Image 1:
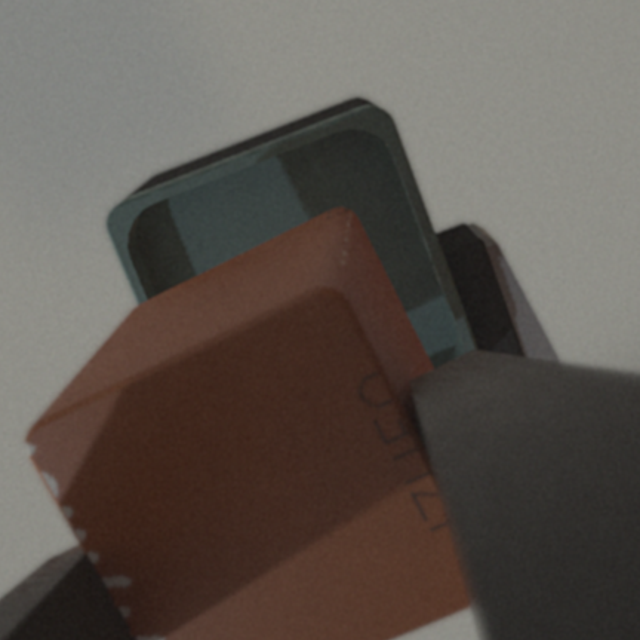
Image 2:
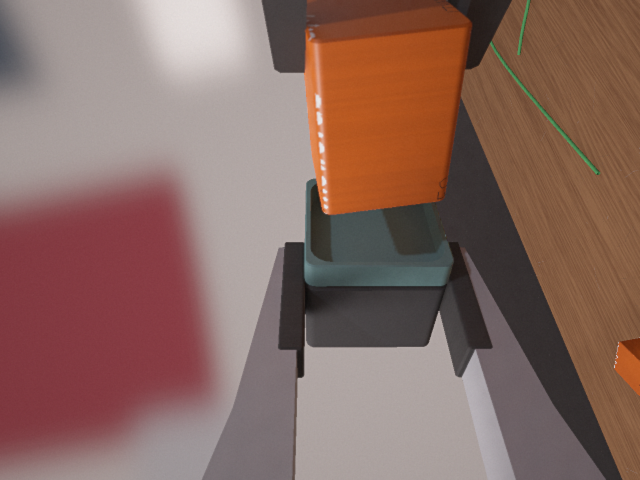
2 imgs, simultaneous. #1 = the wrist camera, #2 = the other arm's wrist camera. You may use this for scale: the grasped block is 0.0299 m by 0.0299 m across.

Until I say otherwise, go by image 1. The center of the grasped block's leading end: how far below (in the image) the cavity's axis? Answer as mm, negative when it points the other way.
4.5
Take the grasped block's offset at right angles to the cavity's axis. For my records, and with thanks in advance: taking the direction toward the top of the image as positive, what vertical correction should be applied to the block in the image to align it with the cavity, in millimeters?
+4.5 mm
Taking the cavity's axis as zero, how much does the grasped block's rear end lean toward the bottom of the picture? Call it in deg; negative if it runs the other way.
2
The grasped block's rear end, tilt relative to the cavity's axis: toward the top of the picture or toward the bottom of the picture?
Down
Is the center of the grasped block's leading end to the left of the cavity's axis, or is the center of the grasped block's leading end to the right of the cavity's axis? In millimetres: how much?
Left, 0.5 mm
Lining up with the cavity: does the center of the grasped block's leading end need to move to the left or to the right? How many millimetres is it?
Right, 0.5 mm
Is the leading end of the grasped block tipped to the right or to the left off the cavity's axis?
Right
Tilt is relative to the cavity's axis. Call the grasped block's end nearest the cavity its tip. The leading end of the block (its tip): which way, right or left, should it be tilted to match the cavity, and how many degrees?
Left, 4°
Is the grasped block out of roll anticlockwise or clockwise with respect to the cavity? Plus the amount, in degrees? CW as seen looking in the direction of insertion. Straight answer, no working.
Anticlockwise, 6°
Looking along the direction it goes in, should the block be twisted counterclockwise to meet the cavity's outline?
No.
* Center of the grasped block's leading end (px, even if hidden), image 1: (292, 369)
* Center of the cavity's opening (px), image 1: (296, 298)
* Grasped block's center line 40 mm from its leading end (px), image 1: (255, 516)
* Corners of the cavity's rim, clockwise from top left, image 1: (113, 219), (380, 115), (476, 377), (218, 470)
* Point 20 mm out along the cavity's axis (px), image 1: (296, 336)
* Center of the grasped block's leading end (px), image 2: (372, 174)
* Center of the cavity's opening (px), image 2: (373, 217)
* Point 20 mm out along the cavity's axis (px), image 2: (379, 159)
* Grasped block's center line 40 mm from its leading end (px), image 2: (376, 8)
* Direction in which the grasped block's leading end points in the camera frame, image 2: [0.07, 0.73, 0.68]
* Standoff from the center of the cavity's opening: 18.0 mm
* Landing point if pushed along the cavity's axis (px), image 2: (367, 225)
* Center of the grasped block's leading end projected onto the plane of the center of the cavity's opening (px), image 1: (293, 331)
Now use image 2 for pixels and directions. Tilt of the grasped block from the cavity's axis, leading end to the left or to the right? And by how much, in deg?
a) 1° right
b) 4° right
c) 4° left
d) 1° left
b
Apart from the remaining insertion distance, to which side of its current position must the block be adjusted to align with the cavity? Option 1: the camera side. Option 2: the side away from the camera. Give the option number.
2
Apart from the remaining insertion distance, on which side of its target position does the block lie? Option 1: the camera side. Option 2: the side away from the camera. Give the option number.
1
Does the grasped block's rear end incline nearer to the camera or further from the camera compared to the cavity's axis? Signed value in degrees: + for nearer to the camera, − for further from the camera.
1
